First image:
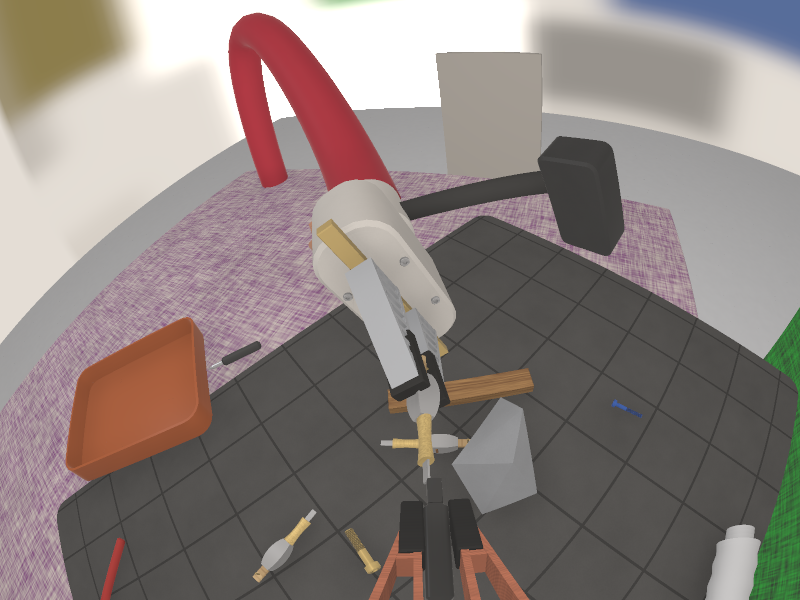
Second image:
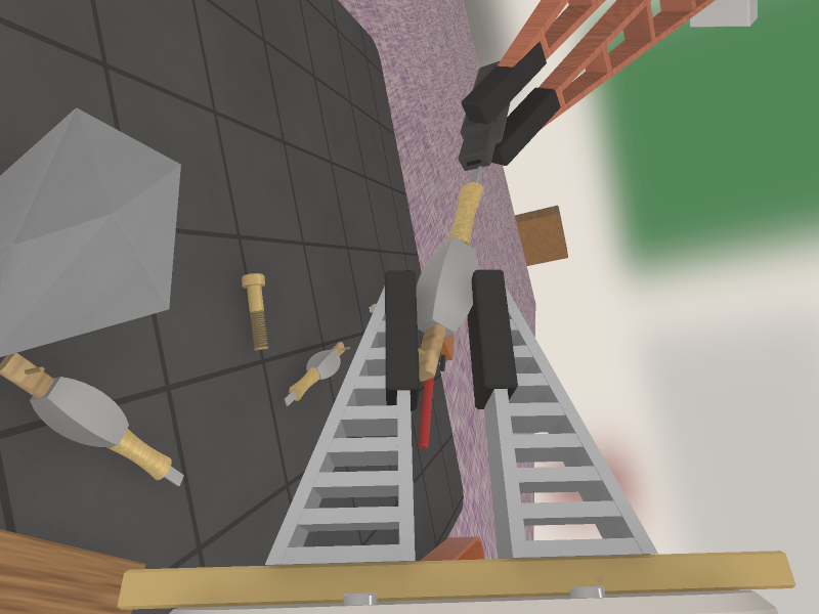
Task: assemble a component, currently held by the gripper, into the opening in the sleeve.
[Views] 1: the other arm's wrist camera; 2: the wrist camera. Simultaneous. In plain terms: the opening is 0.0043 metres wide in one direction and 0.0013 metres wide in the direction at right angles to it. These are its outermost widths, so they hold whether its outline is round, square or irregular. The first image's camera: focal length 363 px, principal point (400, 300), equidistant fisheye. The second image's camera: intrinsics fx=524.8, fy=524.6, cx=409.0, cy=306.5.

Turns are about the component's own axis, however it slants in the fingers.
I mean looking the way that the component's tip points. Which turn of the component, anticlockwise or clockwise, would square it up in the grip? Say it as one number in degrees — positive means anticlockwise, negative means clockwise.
32
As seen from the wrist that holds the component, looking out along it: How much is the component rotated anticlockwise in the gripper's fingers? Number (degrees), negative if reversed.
-32
